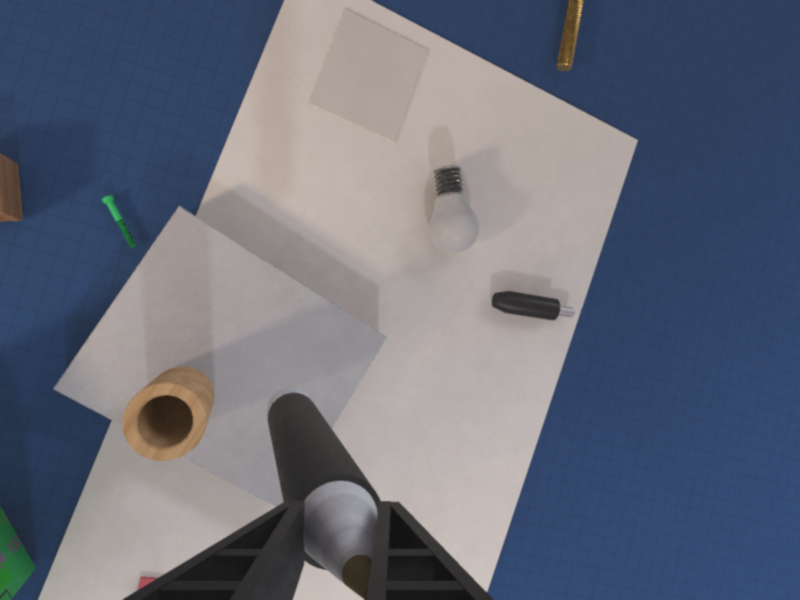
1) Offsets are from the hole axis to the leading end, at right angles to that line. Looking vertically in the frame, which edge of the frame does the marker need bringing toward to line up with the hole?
The bottom edge
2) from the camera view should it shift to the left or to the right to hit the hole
to the left
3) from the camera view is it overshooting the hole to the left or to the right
to the right
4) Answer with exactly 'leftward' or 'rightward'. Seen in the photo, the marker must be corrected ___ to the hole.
leftward
